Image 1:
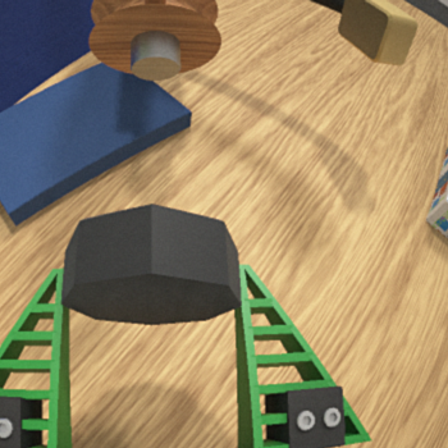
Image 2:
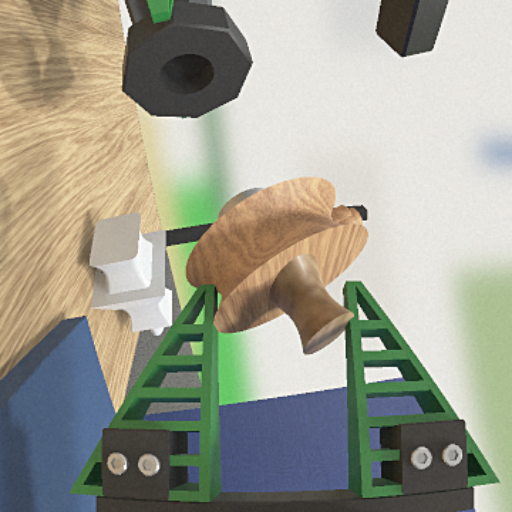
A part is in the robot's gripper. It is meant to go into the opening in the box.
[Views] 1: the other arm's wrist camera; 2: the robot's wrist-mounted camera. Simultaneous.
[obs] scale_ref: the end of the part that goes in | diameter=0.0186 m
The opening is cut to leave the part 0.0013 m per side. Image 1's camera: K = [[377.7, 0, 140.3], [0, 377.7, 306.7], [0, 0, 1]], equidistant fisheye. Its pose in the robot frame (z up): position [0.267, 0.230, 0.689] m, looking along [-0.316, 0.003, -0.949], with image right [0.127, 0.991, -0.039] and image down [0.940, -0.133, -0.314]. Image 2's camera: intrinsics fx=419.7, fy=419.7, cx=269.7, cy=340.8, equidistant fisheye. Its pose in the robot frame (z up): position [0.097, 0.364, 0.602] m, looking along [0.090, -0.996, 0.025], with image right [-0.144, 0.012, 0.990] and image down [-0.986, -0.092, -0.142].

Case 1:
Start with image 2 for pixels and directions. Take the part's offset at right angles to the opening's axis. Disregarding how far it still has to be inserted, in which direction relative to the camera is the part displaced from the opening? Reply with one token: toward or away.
toward
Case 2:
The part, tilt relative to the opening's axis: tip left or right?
left
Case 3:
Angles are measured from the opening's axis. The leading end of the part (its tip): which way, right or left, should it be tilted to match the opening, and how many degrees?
Right, 19.4°
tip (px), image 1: (155, 69)
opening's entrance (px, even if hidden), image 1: (153, 246)
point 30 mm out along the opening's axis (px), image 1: (153, 165)
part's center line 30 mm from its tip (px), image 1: (154, 10)
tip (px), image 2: (243, 208)
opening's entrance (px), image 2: (187, 74)
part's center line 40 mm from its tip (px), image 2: (316, 318)
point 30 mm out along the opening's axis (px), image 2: (194, 126)
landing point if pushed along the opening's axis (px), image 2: (214, 67)
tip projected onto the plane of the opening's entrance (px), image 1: (157, 230)
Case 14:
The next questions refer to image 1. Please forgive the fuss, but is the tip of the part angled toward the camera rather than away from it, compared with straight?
No
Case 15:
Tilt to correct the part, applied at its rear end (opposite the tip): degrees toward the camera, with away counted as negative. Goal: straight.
-19.4°
